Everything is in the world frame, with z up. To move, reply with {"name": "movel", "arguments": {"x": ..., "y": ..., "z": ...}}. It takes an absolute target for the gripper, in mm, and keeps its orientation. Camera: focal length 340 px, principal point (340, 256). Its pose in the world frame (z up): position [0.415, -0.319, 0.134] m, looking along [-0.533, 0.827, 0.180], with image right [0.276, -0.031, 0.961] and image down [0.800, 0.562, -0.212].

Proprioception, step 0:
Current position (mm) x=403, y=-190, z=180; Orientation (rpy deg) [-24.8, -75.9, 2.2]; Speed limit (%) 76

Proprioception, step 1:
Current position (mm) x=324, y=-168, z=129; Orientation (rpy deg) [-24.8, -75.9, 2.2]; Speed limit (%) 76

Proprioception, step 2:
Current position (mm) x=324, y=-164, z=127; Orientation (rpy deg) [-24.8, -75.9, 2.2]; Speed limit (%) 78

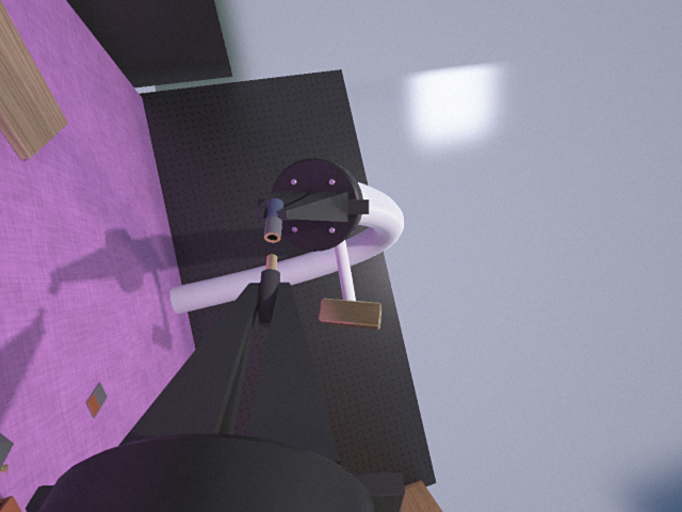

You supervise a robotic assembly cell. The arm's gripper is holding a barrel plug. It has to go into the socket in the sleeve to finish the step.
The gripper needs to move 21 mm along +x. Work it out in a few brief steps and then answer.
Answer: Now at x=324, y=-164, z=127
Move by x=21, y=0, z=0
x: 324 + 21 = 345
y: -164 + 0 = -164
z: 127 + 0 = 127
=> {"name": "movel", "arguments": {"x": 345, "y": -164, "z": 127}}
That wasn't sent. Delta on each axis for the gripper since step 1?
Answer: x=0, y=4, z=-2
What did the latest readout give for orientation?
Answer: [-24.8, -75.9, 2.2]
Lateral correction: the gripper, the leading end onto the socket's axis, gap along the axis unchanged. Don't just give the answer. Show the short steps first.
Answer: Now at x=324, y=-164, z=127
Move by x=0, y=5, z=-2
x: 324 + 0 = 324
y: -164 + 5 = -159
z: 127 - 2 = 125
=> {"name": "movel", "arguments": {"x": 324, "y": -159, "z": 125}}
